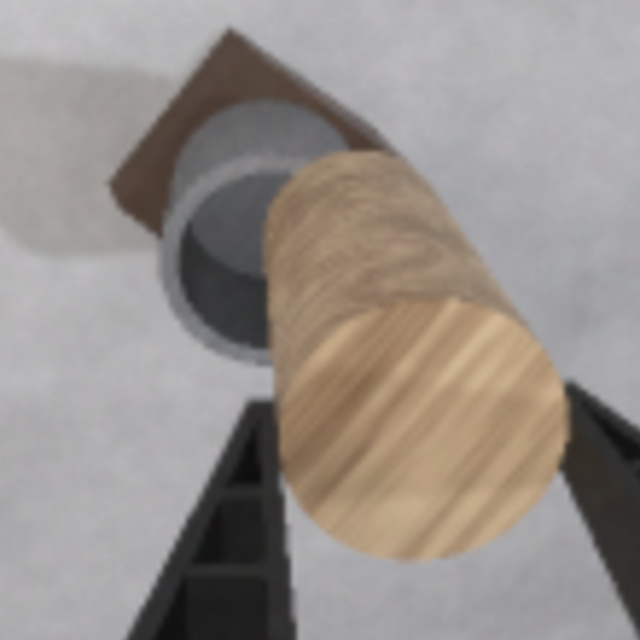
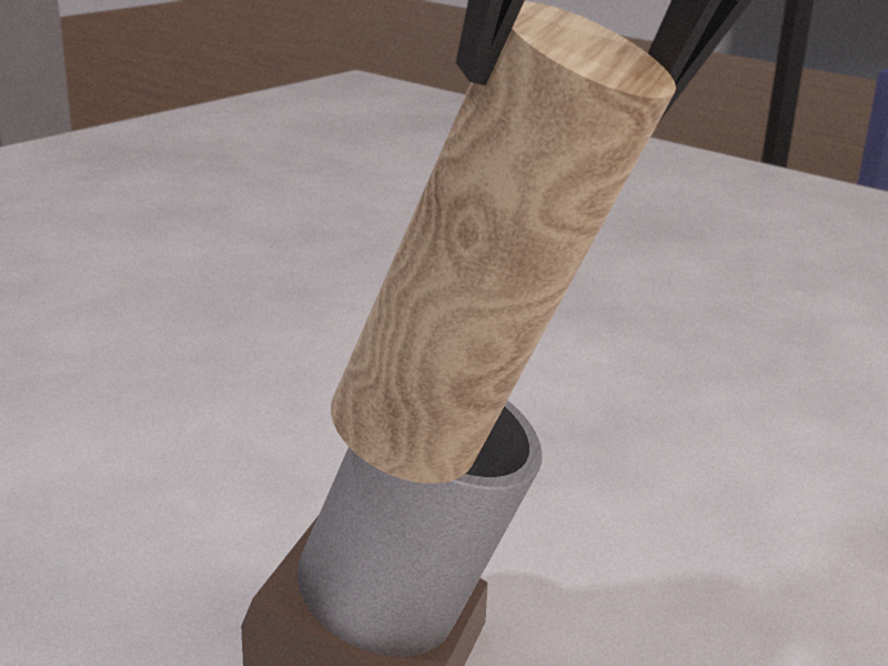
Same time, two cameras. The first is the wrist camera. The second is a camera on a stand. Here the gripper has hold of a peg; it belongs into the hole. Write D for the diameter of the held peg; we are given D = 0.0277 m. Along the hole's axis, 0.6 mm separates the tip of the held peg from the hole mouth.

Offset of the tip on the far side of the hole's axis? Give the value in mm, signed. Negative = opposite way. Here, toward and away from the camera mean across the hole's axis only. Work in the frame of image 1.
-1.0
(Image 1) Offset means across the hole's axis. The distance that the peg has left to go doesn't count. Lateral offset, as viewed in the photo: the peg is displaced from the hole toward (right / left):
Right
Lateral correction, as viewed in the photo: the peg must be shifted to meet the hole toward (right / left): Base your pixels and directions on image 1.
Left
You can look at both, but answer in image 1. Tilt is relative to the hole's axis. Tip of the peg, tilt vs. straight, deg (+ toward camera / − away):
-2°
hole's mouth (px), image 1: (272, 262)
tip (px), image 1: (356, 239)
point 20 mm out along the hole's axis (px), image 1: (276, 305)
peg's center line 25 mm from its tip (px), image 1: (372, 286)
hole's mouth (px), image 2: (458, 423)
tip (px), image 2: (404, 427)
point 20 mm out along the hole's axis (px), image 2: (500, 339)
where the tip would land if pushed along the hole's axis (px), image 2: (402, 430)
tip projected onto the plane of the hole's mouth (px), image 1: (356, 238)
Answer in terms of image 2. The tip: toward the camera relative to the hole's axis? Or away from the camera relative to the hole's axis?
toward
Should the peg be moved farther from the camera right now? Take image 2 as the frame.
Yes
